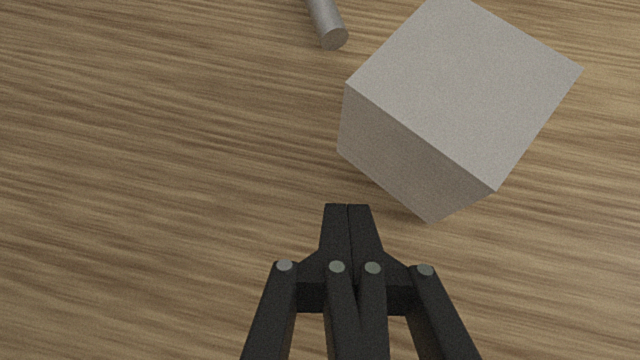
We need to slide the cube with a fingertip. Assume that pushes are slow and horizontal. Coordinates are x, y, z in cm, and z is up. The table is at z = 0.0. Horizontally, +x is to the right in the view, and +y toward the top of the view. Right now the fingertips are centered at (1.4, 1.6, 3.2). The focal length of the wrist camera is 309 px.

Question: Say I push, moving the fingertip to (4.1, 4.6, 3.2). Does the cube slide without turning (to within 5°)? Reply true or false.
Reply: true
